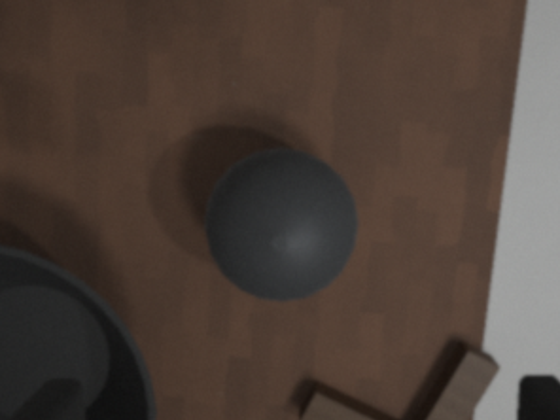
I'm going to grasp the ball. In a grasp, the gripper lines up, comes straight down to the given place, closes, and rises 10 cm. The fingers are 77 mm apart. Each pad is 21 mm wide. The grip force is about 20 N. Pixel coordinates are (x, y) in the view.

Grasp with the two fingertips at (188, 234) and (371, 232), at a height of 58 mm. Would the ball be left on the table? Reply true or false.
true
